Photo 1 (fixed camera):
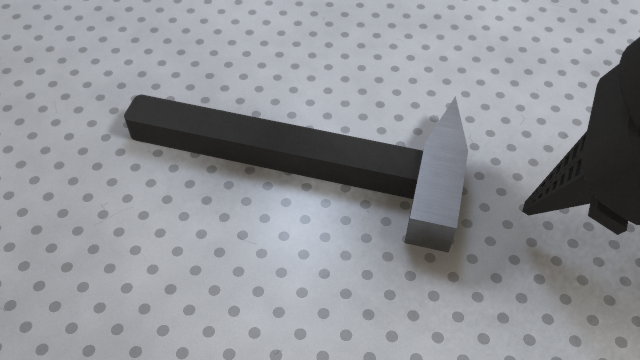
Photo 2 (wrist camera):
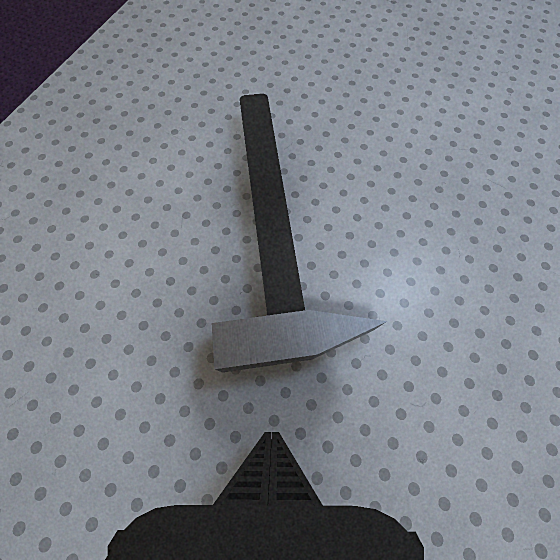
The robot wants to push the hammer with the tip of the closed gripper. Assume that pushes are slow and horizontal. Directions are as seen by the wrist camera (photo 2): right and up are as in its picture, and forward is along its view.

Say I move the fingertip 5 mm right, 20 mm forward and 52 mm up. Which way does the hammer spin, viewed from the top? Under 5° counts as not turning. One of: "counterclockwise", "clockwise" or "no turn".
no turn

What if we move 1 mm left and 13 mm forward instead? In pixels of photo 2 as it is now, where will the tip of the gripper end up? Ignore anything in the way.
(270, 423)

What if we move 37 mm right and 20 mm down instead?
(345, 476)
